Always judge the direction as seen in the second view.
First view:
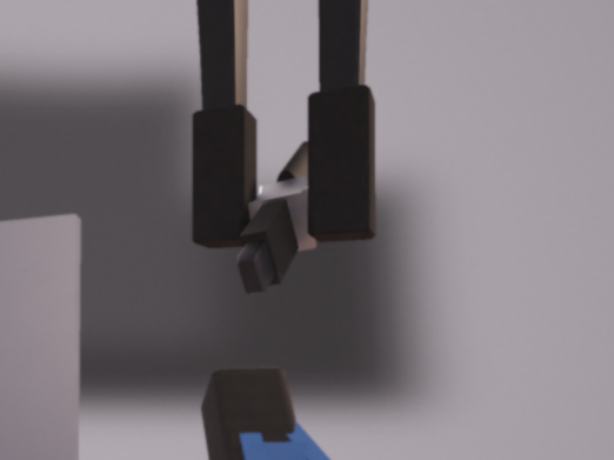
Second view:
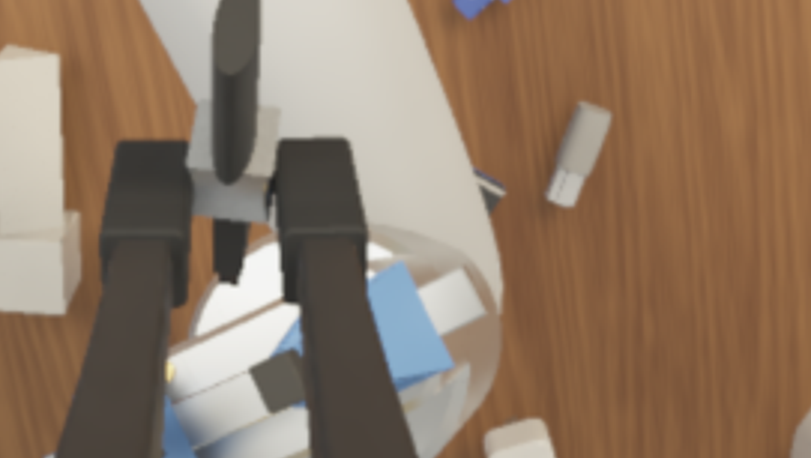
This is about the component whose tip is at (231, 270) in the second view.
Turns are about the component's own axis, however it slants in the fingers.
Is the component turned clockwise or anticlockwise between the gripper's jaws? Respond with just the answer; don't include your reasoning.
clockwise
